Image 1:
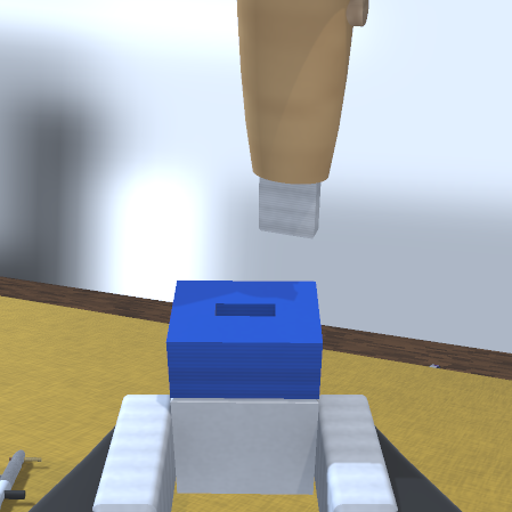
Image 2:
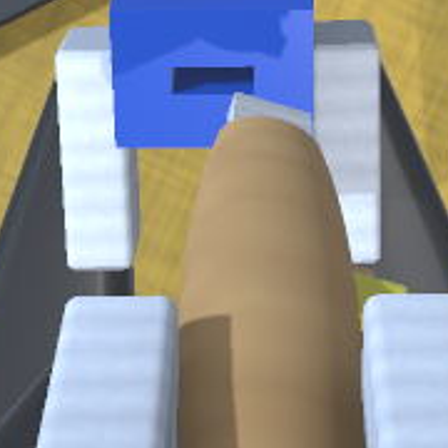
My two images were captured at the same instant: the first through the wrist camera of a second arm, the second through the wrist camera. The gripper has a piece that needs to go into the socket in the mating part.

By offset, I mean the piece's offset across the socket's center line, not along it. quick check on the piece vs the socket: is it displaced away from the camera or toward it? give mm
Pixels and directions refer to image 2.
toward the camera, 1.6 mm
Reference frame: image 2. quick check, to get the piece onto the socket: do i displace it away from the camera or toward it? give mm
away from the camera, 1.6 mm
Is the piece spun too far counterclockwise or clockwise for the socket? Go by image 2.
Clockwise
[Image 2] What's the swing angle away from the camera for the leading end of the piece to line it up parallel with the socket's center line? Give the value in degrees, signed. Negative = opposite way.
-0.4
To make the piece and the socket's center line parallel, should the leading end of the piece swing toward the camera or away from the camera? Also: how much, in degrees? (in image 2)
toward, 0.4 degrees
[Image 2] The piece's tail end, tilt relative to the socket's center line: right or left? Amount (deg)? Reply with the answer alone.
left, 0.1 degrees
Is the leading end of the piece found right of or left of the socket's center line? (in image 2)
right
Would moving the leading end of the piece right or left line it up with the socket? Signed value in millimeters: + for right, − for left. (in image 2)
-4.6
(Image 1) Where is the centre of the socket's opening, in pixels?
(245, 309)
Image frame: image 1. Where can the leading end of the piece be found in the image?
(288, 231)
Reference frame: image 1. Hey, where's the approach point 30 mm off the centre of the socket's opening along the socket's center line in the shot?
(244, 43)
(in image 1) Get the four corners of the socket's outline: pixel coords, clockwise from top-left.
(215, 303), (275, 303), (275, 316), (214, 315)
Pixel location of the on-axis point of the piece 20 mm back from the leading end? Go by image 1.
(294, 44)
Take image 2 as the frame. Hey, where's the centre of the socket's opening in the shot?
(212, 80)
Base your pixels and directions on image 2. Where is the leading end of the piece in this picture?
(269, 112)
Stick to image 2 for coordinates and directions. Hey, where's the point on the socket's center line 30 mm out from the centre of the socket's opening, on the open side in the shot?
(200, 261)
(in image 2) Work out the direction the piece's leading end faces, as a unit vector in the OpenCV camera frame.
[0.01, -0.40, 0.92]
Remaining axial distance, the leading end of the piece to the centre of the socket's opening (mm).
9.5 mm
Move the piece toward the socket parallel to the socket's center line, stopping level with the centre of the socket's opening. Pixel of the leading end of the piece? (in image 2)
(269, 64)
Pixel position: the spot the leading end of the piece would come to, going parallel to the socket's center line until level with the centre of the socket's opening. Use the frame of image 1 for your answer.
(286, 303)
